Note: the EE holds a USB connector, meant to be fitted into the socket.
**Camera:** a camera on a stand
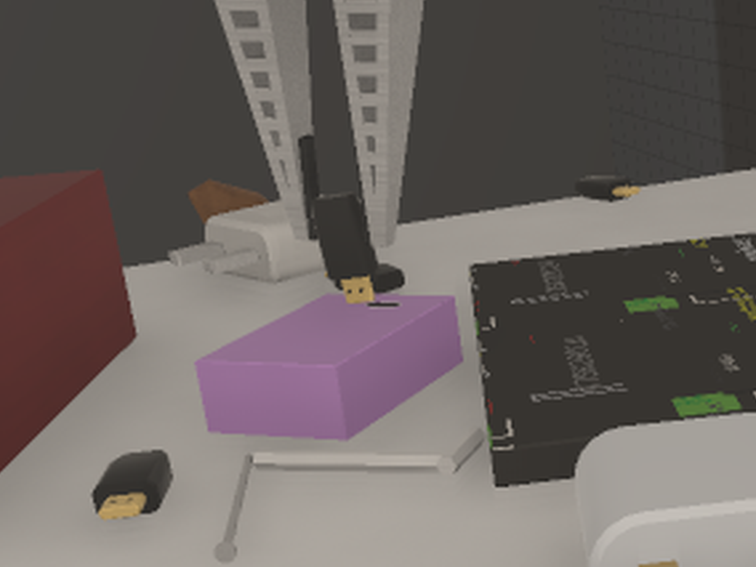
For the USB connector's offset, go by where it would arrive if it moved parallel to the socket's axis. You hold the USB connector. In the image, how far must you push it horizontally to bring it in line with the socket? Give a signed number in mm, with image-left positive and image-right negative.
-5.6 mm
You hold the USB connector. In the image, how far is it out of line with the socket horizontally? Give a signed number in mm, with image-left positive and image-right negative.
+5.6 mm
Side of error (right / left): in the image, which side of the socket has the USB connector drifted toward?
Left
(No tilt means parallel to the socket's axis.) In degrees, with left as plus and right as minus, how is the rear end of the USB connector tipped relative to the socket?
+6°
